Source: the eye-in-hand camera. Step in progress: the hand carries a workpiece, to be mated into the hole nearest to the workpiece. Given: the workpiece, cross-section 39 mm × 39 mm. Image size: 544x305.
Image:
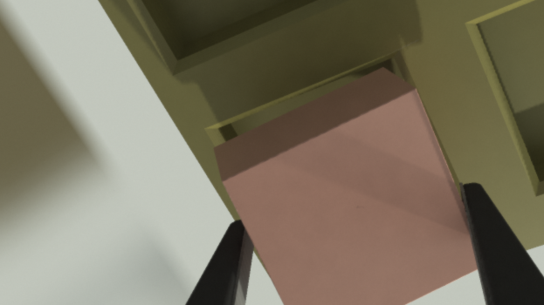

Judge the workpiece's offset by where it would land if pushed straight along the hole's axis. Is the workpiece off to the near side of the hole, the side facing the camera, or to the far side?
near
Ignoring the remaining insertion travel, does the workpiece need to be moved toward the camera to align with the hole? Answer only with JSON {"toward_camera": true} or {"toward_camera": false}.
{"toward_camera": false}
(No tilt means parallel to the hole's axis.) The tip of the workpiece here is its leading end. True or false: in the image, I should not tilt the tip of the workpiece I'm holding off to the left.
True
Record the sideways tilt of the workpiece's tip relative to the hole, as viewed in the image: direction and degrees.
Left, 12°
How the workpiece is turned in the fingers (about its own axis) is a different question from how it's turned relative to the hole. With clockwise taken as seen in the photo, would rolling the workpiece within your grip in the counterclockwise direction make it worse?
Yes
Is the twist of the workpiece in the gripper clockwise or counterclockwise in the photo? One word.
counterclockwise
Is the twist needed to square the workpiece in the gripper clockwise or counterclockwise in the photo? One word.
clockwise
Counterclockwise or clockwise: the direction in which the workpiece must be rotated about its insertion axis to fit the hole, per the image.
counterclockwise
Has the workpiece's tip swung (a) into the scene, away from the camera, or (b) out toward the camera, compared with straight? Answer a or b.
a
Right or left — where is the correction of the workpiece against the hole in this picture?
Right
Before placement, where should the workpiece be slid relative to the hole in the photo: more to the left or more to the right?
It should be slid more to the right.
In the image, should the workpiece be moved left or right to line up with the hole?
Right
